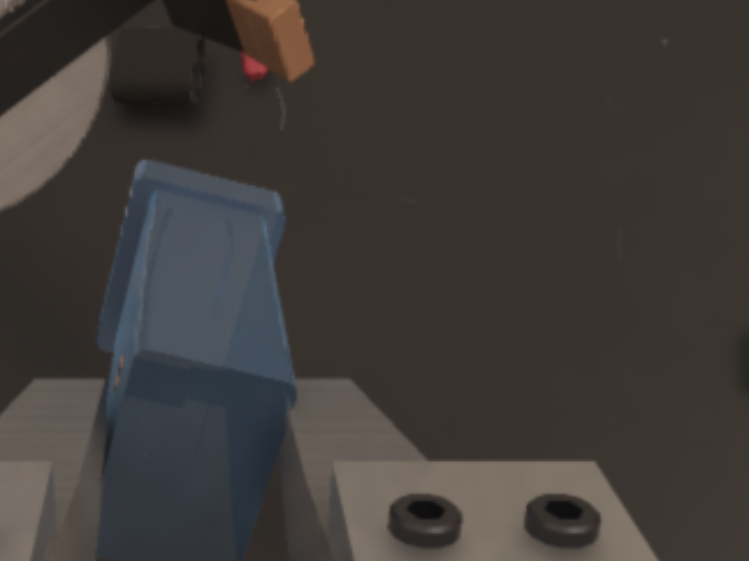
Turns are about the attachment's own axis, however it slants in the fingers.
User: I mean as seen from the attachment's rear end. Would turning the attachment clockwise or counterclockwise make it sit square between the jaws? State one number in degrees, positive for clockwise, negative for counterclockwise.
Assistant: -14

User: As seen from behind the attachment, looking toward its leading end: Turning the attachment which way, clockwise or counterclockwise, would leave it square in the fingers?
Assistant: counterclockwise
